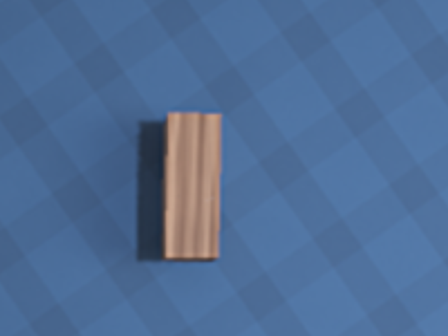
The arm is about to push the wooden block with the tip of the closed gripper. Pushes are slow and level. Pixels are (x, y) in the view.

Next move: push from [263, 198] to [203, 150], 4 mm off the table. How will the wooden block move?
It slides, and turns counterclockwise by about 25° (seen from above).
